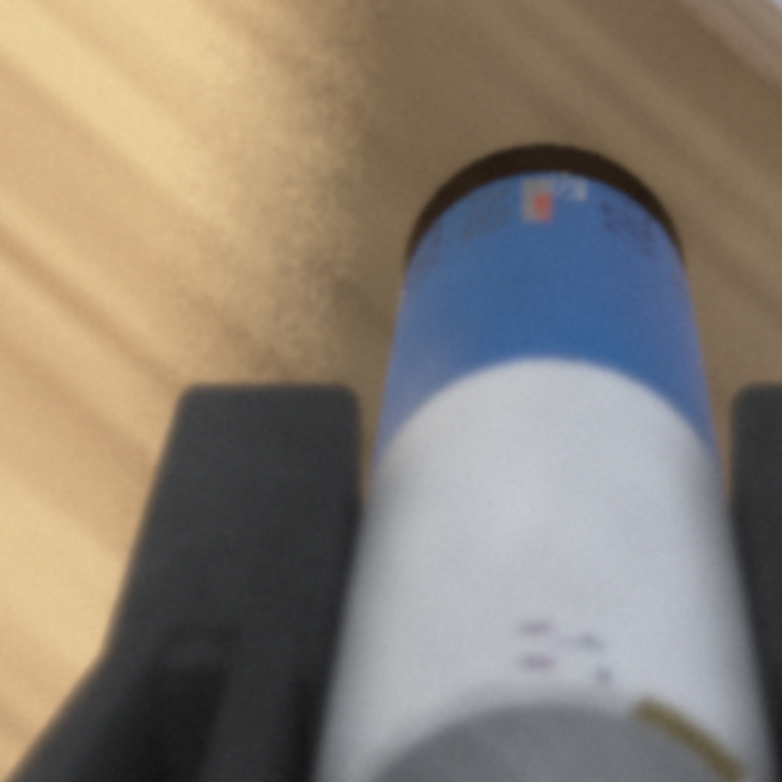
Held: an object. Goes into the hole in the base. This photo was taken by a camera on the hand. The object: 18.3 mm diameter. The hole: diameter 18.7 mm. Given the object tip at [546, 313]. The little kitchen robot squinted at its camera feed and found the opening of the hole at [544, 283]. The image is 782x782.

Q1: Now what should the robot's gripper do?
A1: It's lined up and straight, so guide it straight in.

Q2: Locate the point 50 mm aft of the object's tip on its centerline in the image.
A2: [546, 711]

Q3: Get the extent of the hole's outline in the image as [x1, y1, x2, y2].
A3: [401, 143, 687, 421]

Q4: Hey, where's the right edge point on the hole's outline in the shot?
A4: [687, 283]

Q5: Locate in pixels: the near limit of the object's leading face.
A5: [546, 172]

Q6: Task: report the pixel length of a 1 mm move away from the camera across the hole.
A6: 14.9

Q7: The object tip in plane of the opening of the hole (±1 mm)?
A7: No

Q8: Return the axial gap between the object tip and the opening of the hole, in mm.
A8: 5.5 mm

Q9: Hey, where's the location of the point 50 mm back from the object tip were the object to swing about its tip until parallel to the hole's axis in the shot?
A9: [545, 712]

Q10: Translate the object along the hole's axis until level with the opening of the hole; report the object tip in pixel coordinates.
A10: [546, 285]

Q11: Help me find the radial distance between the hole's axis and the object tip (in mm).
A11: 0.2 mm
